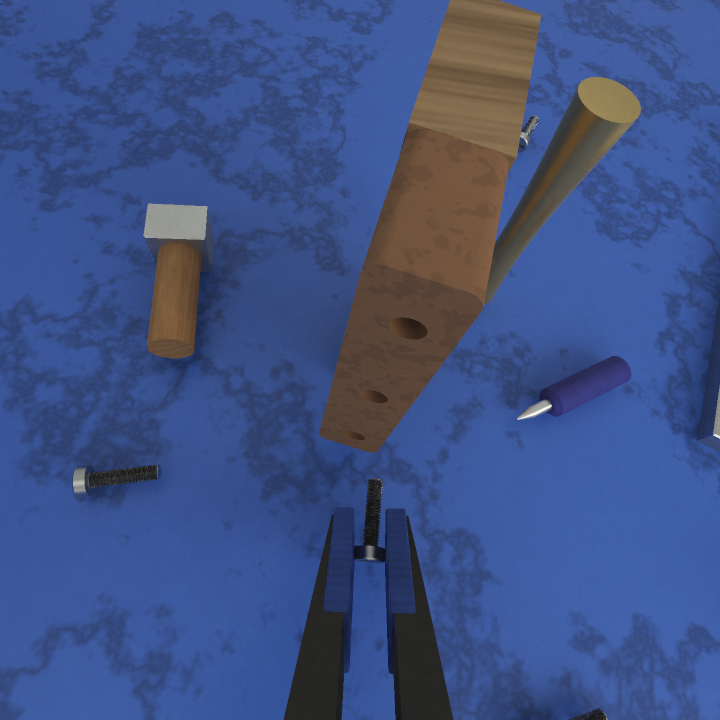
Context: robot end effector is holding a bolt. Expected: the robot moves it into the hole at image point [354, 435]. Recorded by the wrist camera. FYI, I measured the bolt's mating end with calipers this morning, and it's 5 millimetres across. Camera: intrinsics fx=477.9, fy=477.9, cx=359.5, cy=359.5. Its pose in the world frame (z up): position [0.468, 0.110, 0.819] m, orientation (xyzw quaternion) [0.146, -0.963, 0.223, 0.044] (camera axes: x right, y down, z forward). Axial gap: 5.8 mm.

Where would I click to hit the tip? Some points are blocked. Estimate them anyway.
(375,480)

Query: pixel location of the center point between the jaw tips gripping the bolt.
(369,534)

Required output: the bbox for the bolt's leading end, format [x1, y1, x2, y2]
[368, 478, 383, 482]

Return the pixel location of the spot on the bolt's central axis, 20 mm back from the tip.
(370,547)

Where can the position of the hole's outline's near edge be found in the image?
(354,432)

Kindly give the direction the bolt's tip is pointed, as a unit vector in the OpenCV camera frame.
[0.09, -0.87, 0.48]

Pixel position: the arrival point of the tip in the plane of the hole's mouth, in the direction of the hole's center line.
(380,462)

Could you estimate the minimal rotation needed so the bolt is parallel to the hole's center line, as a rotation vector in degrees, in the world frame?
[-3, 0, -9]

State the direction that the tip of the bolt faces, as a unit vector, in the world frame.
[0.16, -0.99, -0.05]

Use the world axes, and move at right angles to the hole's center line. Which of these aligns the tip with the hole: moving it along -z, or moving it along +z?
+z

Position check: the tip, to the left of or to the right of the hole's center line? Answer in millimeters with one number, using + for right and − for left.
9.7

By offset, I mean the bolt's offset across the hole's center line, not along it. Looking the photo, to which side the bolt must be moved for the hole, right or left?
Left

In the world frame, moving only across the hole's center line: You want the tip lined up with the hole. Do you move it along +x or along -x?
+x

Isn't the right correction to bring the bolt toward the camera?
Yes

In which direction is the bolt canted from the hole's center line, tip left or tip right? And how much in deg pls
Left, 9.6°

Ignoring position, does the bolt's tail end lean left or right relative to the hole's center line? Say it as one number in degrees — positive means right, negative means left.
9.6
